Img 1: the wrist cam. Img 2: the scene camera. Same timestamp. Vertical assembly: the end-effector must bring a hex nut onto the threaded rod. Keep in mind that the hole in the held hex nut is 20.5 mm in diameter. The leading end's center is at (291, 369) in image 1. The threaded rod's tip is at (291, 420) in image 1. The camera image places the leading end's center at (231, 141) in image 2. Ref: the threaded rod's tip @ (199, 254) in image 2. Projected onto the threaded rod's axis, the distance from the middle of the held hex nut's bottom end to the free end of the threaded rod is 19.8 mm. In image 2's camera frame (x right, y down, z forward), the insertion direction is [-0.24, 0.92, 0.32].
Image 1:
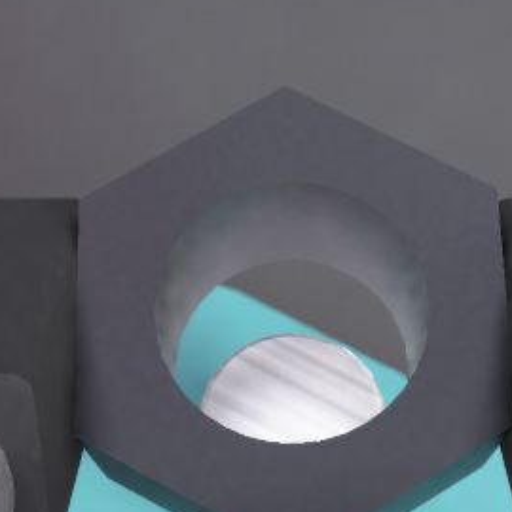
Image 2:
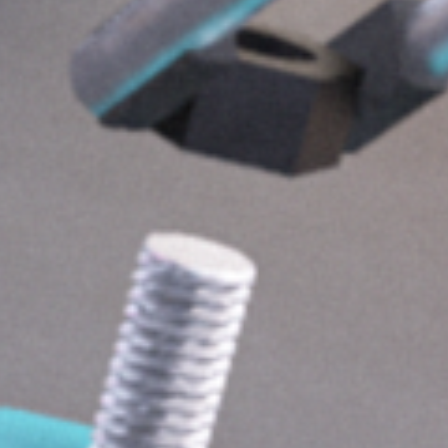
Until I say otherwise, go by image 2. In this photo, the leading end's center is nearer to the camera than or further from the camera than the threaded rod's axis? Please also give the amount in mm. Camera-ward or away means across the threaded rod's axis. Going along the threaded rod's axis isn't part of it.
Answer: Further, 0.1 mm
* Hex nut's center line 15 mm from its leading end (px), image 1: (291, 316)
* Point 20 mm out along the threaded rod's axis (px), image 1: (290, 368)
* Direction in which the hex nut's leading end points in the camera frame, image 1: [0.00, 0.29, 0.96]
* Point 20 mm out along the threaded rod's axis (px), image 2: (230, 140)
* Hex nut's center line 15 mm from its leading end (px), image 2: (255, 54)
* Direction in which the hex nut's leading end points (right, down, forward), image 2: [-0.25, 0.92, 0.31]
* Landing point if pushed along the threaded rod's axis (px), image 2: (200, 254)
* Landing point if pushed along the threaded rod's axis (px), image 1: (292, 419)
